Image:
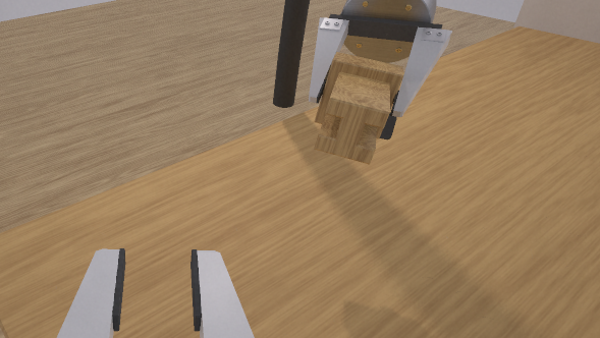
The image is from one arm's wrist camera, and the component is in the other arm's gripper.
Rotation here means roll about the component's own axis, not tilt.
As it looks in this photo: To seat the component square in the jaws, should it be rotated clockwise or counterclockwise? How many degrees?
6° counterclockwise
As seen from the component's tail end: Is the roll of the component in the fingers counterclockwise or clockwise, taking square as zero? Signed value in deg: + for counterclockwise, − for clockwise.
6
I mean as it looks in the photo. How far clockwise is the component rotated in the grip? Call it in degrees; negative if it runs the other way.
6
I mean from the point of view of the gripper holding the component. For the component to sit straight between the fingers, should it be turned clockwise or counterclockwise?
Clockwise
